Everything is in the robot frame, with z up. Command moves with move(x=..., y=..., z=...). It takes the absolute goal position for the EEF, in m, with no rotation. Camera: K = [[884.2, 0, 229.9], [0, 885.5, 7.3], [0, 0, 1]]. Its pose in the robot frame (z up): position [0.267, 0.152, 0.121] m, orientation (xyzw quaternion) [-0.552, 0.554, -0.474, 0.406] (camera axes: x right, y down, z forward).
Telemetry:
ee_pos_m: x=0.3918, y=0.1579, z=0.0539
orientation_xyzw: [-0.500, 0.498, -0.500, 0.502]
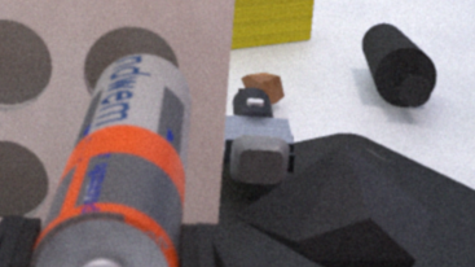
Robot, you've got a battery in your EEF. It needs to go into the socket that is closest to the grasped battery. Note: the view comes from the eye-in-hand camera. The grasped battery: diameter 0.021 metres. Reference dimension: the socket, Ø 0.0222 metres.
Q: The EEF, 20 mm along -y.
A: move(x=0.3918, y=0.1379, z=0.0539)
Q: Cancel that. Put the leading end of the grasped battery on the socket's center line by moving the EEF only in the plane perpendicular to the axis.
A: move(x=0.3918, y=0.1612, z=0.0549)
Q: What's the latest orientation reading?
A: [-0.500, 0.498, -0.500, 0.502]
